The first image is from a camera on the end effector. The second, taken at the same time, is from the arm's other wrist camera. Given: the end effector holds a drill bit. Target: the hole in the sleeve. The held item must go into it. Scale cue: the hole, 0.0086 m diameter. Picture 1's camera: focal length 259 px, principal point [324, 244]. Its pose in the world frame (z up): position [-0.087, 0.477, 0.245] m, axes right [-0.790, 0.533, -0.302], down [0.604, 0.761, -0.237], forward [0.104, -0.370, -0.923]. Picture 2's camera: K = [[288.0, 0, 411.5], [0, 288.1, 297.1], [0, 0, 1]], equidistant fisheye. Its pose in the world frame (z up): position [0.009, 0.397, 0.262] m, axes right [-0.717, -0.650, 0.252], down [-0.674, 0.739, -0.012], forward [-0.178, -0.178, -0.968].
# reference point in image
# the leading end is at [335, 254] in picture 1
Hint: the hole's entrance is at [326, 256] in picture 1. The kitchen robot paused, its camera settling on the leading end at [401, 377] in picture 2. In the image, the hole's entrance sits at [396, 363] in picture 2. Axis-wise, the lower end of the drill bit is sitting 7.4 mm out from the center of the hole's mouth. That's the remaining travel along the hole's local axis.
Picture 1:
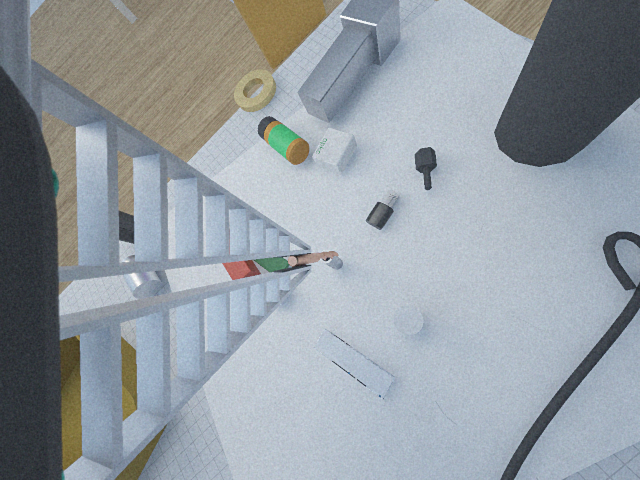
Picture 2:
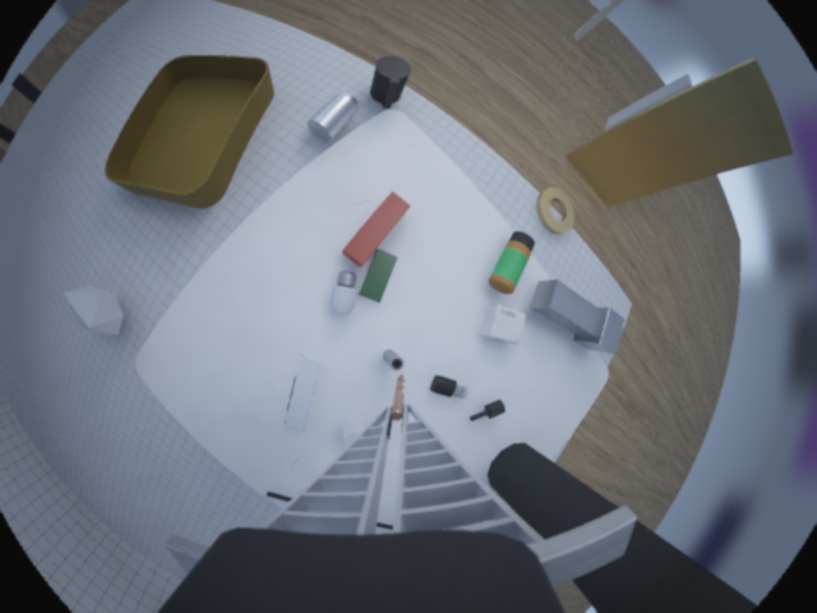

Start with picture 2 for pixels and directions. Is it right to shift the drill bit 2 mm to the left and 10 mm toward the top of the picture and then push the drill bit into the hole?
No. Swing the drill bit's tail end 15° to the right, pivoting on its leading end. Then make that move, and push it straight in.
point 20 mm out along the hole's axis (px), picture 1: [318, 251]
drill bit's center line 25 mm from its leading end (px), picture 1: [325, 255]
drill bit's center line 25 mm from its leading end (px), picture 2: [400, 387]
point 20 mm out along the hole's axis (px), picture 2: [402, 369]
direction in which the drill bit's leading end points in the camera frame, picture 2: [0.00, 0.00, 1.00]
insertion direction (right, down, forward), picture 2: [-0.25, 0.01, 0.97]
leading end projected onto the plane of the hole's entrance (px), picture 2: [399, 375]
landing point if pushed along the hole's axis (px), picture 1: [337, 256]
